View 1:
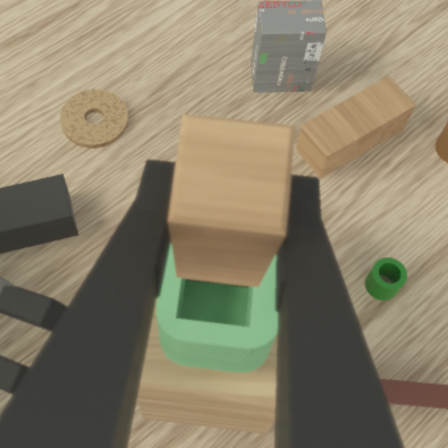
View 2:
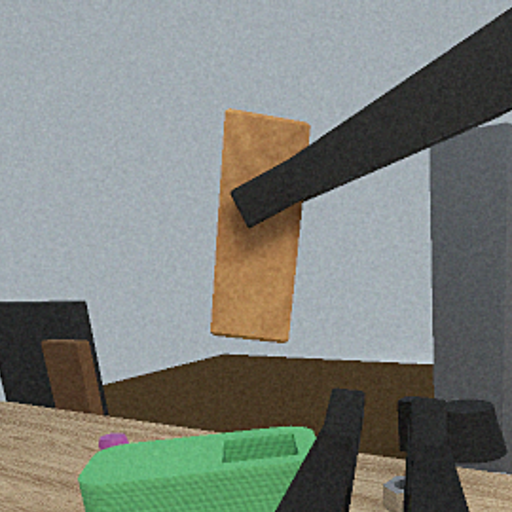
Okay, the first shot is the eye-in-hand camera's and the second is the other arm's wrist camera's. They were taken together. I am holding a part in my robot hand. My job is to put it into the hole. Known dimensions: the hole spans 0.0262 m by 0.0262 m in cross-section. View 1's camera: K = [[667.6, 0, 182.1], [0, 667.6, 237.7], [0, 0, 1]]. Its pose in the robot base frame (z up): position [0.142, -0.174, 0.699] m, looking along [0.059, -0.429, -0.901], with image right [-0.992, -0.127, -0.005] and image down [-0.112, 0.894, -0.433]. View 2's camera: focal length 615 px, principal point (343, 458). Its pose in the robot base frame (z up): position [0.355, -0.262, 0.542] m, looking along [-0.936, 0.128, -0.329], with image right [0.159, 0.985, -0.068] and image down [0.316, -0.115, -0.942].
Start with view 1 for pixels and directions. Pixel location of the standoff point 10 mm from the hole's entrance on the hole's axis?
(217, 277)
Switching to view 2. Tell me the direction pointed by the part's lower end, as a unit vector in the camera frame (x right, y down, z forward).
[-0.13, 0.95, 0.29]
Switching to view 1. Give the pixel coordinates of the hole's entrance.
(216, 288)
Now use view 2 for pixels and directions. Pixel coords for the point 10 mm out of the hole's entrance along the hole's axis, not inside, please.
(256, 420)
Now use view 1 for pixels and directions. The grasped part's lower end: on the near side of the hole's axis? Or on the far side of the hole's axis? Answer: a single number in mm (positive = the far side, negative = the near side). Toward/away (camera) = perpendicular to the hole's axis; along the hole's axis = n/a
-0.9
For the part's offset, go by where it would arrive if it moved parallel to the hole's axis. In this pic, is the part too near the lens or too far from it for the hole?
Too near
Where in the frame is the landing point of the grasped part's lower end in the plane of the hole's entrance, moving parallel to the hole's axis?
(216, 290)
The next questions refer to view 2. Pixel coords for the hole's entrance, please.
(259, 447)
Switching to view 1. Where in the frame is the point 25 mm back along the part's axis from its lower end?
(225, 221)
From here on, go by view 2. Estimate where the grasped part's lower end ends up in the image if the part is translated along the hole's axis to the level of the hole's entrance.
(262, 446)
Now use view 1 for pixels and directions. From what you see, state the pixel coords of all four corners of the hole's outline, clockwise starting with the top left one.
(185, 251), (255, 259), (249, 327), (175, 318)
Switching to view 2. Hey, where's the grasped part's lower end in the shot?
(249, 335)
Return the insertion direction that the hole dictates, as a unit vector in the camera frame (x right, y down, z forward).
[0.07, 0.94, 0.33]
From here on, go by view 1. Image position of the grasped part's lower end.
(221, 243)
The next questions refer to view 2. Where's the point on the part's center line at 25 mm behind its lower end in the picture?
(255, 258)
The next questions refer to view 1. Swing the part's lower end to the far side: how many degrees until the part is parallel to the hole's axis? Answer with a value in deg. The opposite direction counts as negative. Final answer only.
-12
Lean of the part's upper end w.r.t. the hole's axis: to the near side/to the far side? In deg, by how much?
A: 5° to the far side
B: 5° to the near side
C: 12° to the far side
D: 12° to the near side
D
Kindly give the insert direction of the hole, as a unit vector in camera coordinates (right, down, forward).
[0.00, 0.43, 0.90]
